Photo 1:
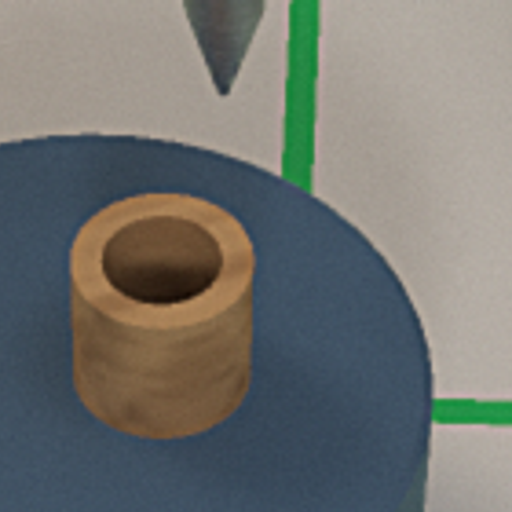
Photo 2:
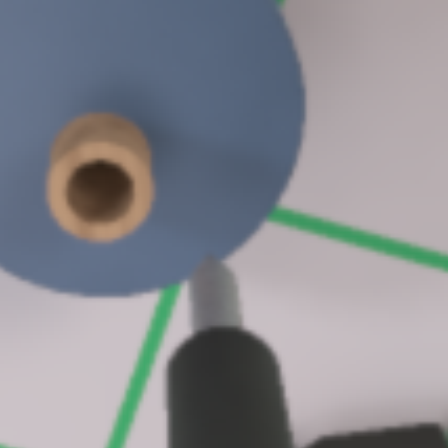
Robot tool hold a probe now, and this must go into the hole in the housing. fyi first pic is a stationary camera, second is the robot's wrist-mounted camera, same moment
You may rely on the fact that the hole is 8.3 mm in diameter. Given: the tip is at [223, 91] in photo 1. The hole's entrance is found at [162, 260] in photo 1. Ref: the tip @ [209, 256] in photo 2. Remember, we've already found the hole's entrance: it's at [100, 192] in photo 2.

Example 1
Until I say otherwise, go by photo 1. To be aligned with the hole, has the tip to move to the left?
yes
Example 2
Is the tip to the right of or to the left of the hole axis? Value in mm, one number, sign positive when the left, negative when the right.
-4.1
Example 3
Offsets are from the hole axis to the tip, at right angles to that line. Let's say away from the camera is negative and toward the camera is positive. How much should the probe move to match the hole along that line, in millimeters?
+14.6 mm
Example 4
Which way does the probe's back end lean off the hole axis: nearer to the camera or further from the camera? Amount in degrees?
nearer, 1°
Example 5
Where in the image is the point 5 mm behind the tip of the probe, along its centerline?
[224, 40]
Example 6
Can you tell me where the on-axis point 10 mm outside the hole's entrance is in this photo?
[161, 154]
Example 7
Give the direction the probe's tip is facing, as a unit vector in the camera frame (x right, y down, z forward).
[0.04, 0.55, 0.83]
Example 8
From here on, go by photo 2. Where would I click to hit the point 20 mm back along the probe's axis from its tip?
[217, 327]
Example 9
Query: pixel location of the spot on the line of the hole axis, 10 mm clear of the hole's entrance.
[100, 223]
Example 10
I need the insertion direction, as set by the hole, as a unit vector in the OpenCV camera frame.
[0.05, -0.41, 0.91]
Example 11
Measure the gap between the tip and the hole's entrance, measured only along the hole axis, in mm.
1.5 mm
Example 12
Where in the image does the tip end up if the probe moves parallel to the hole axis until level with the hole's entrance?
[208, 252]
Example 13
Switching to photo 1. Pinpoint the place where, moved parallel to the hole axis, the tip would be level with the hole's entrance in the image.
[223, 107]
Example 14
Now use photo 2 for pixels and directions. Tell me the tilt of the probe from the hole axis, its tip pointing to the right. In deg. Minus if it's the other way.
+1
